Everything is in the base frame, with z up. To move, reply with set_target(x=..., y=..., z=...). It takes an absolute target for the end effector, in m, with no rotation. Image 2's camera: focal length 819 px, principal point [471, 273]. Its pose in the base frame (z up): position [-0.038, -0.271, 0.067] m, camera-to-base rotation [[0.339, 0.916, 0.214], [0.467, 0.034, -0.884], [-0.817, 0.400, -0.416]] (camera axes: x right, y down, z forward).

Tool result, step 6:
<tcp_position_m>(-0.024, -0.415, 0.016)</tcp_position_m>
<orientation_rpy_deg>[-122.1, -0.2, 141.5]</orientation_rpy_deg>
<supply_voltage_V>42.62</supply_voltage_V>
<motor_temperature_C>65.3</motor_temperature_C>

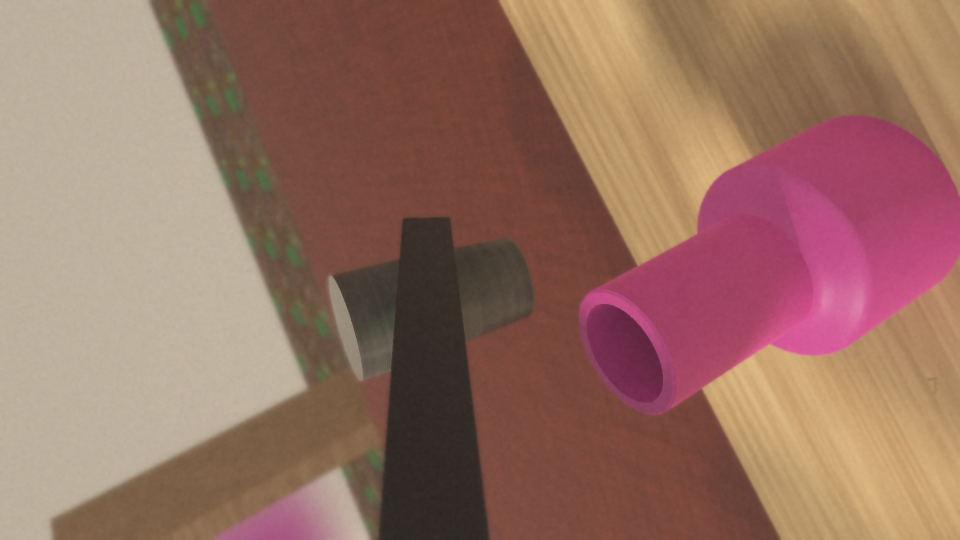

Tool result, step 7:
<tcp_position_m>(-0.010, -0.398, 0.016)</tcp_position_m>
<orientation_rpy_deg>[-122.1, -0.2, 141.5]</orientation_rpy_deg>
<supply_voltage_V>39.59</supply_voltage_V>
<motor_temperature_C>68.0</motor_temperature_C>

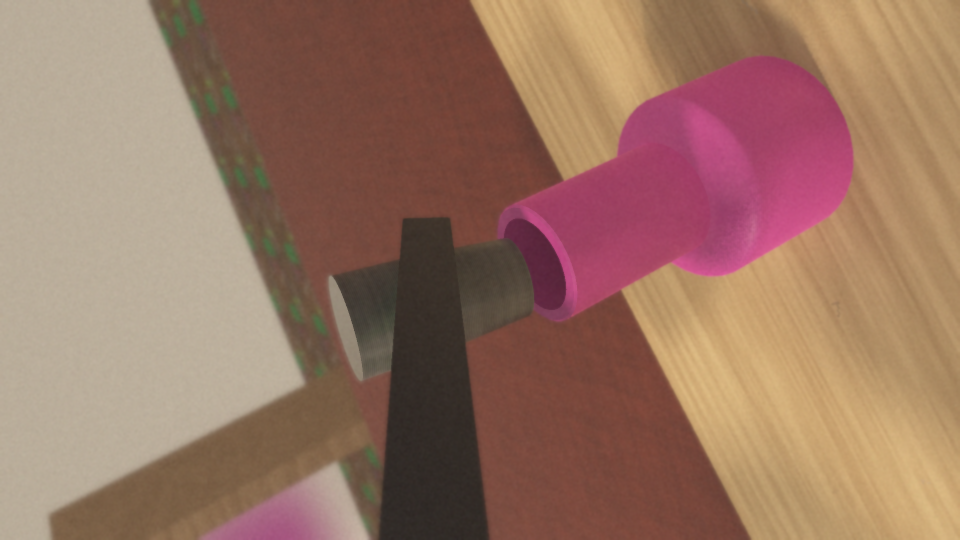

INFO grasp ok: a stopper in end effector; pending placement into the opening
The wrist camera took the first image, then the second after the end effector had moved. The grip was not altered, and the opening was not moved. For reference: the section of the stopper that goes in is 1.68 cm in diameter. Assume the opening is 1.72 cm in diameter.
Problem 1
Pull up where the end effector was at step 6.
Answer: (-0.024, -0.415, 0.016)
